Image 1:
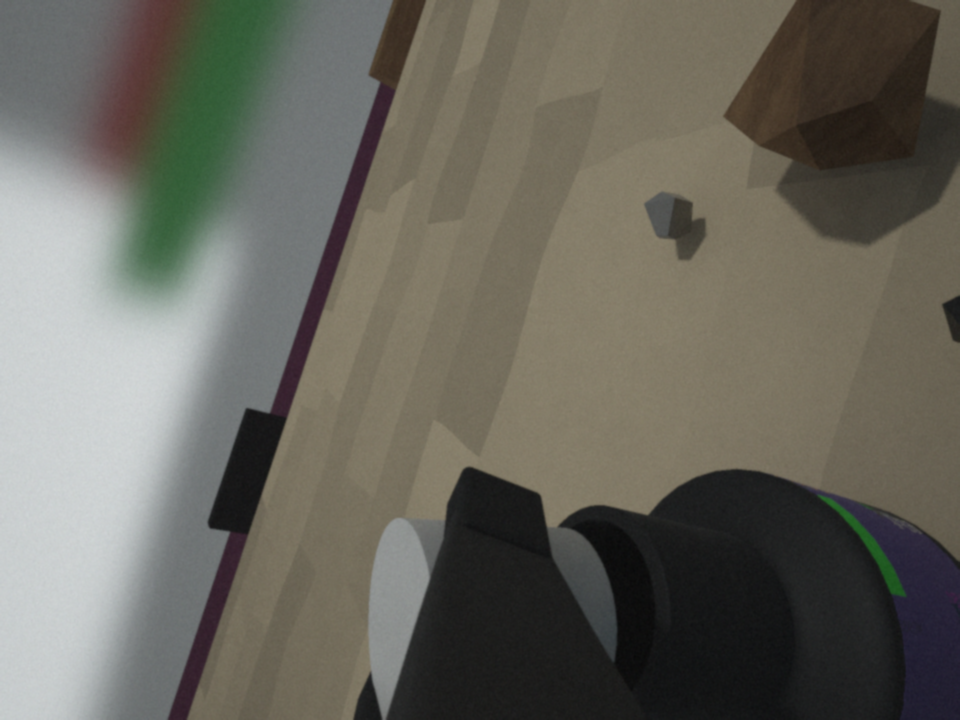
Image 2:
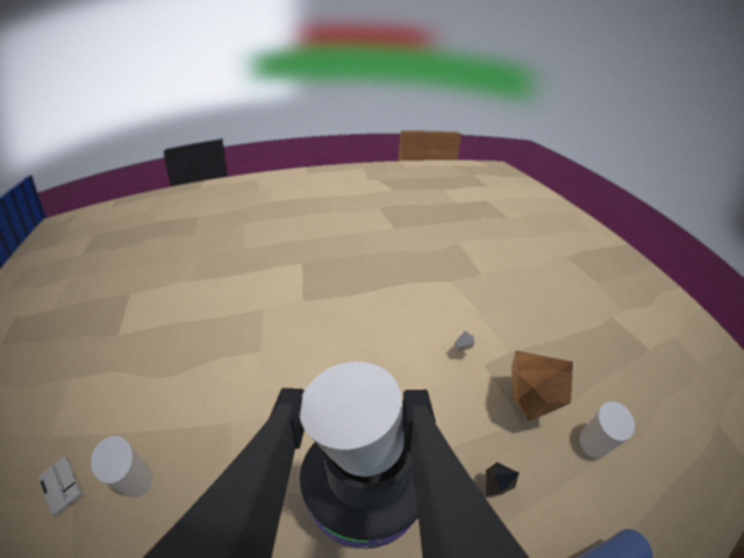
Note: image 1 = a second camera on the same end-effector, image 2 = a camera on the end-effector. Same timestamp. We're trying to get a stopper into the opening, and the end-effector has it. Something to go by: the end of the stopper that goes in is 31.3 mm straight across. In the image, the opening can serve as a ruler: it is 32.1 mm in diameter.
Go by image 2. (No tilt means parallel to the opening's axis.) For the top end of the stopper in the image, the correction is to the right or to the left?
right

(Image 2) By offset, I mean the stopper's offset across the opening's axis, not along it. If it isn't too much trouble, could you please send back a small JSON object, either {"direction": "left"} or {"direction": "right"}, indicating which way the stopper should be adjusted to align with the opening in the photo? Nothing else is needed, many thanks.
{"direction": "right"}

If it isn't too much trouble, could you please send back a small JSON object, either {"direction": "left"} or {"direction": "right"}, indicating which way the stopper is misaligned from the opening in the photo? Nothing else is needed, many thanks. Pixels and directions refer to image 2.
{"direction": "left"}
